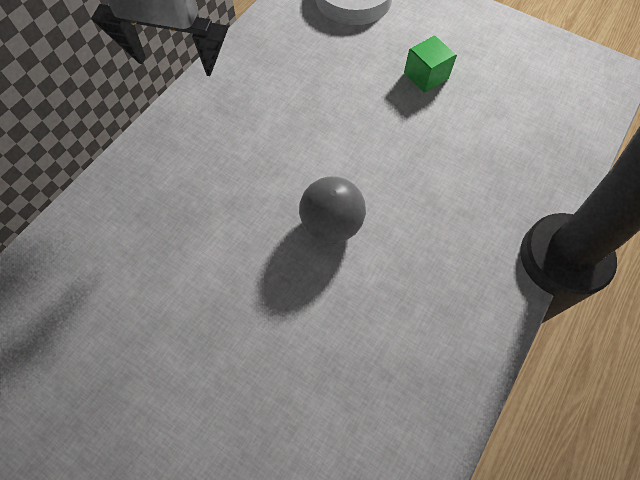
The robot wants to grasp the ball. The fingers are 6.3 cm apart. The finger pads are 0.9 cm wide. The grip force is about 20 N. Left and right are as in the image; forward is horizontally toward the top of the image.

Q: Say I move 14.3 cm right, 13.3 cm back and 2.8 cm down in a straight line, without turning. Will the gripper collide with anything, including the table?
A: No
